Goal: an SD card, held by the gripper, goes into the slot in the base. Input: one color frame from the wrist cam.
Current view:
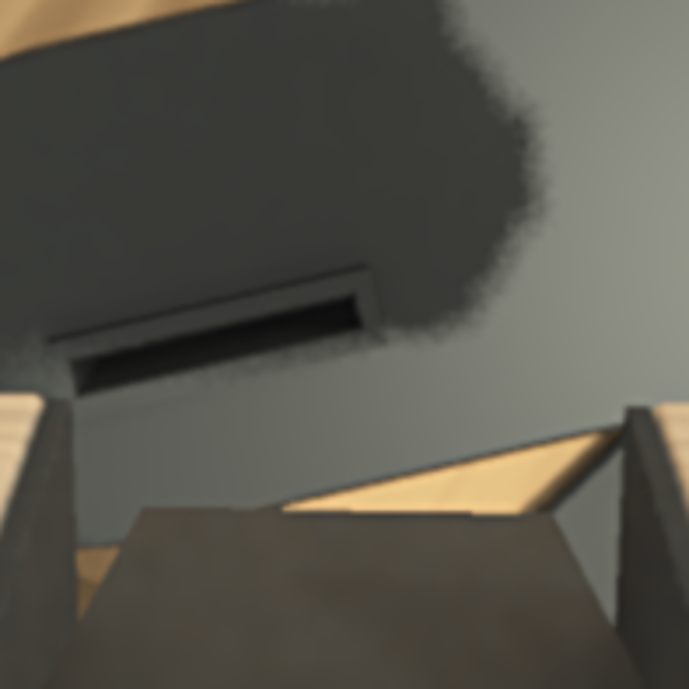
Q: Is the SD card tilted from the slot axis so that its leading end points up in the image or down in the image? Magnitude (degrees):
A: Down, 7 deg

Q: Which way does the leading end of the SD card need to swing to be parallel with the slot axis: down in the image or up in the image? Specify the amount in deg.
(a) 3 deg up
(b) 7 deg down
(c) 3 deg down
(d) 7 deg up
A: d

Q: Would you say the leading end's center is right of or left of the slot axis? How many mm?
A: Right, 11.0 mm

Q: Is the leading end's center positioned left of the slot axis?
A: No

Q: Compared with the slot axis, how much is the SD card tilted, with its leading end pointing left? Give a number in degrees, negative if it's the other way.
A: 0

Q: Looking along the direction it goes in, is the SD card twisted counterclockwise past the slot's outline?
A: No.

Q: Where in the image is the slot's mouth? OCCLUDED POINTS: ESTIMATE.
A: (215, 345)

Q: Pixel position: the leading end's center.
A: (347, 527)

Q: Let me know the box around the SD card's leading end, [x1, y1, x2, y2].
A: [142, 505, 552, 550]

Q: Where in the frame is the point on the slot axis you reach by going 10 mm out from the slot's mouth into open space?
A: (205, 379)

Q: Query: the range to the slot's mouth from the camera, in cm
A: 13.9 cm

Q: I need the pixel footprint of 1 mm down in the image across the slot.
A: 12.0

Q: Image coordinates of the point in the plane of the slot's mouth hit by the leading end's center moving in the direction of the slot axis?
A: (344, 344)
